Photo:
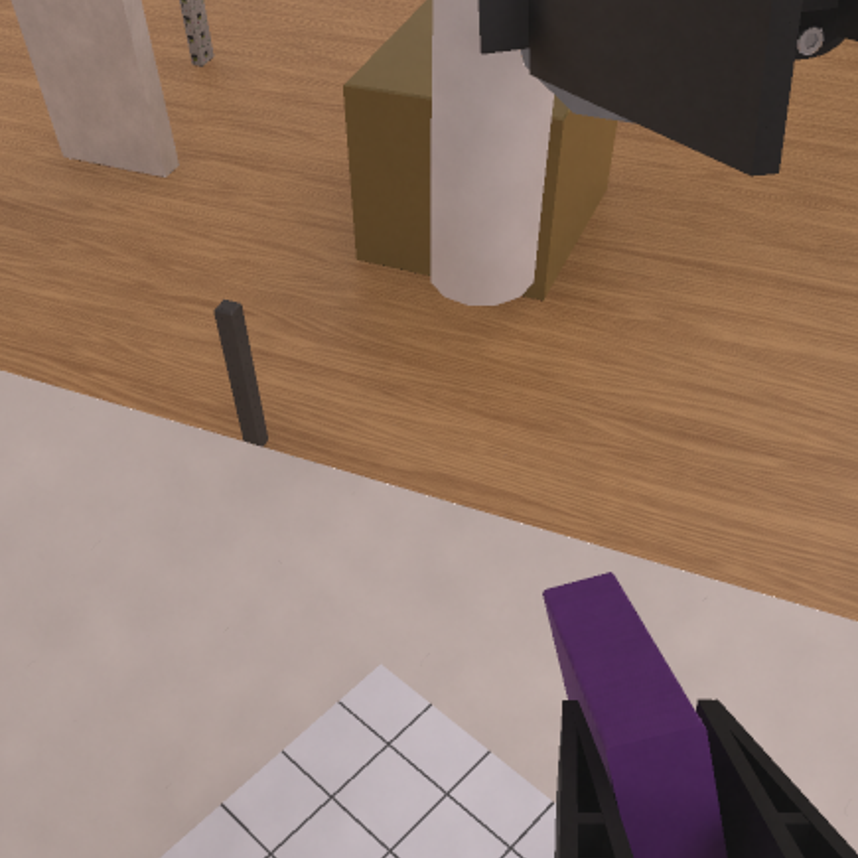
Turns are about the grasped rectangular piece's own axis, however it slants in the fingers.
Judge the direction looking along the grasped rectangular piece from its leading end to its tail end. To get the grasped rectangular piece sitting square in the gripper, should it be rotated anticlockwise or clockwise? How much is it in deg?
Anticlockwise, 15°

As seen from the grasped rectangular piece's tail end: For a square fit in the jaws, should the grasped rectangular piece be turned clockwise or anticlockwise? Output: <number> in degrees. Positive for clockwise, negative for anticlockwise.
15

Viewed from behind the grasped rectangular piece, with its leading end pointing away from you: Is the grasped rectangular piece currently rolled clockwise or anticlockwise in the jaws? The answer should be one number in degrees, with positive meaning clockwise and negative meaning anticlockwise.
-15
